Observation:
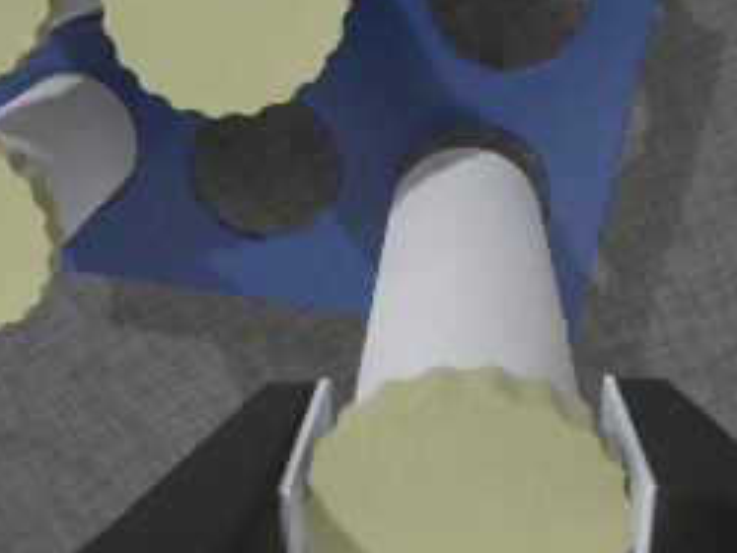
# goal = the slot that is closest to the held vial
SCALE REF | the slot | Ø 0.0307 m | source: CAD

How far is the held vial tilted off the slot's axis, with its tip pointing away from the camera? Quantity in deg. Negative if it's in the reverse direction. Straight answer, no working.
0
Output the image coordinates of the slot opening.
(470, 199)
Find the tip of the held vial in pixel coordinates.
(465, 216)
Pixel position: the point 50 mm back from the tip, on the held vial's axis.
(466, 348)
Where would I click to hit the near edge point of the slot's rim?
(468, 126)
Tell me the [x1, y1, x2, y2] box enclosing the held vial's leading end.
[398, 153, 531, 277]
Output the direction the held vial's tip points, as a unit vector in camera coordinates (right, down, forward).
[0.05, -0.49, 0.87]
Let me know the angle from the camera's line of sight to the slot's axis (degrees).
20°
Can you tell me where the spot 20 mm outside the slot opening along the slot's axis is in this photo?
(472, 238)
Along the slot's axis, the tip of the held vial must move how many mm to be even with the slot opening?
11 mm
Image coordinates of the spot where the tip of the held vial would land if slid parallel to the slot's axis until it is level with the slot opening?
(464, 197)
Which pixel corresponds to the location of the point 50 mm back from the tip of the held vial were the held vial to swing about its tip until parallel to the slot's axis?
(467, 349)
